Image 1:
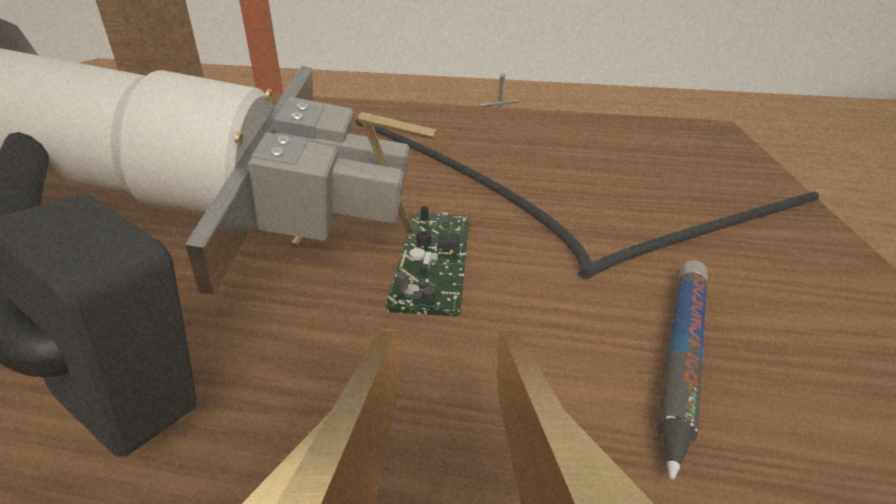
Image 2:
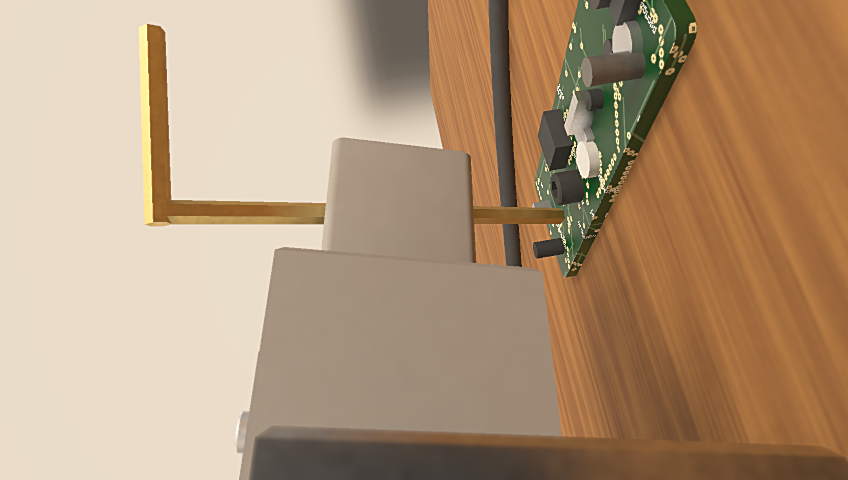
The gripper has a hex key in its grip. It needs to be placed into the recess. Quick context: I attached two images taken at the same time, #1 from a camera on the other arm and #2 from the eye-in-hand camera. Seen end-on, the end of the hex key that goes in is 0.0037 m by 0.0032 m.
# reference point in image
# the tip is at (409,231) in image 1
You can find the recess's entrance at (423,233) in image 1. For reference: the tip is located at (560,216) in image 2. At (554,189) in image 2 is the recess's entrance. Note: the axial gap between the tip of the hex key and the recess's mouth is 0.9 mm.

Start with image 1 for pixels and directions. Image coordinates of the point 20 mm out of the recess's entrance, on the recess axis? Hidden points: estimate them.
(423,198)

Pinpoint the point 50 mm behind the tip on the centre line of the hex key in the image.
(386,171)

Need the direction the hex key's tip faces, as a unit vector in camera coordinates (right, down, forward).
[0.13, 0.48, 0.87]

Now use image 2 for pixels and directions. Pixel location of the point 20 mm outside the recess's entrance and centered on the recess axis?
(468,204)

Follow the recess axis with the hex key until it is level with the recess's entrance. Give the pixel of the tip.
(563,215)

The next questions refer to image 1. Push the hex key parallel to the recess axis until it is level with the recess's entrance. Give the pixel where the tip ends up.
(409,233)

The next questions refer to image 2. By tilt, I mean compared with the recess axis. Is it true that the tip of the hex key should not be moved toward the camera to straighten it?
No

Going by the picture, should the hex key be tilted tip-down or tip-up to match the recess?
tip-up

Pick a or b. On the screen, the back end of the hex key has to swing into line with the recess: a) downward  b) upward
a

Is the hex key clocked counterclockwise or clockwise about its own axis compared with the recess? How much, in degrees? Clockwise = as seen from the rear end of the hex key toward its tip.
Unclear from this view: probably between 31.0 deg clockwise and 2.0 deg clockwise. I'd look again from closer, or from another side.

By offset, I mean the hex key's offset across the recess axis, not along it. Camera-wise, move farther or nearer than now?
Farther

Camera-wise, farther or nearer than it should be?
Nearer

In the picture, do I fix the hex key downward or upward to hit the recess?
Fix it upward in the picture.

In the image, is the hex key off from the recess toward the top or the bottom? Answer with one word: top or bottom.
bottom

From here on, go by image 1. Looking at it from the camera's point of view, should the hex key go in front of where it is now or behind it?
front

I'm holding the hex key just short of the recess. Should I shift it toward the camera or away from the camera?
I should shift it toward the camera.
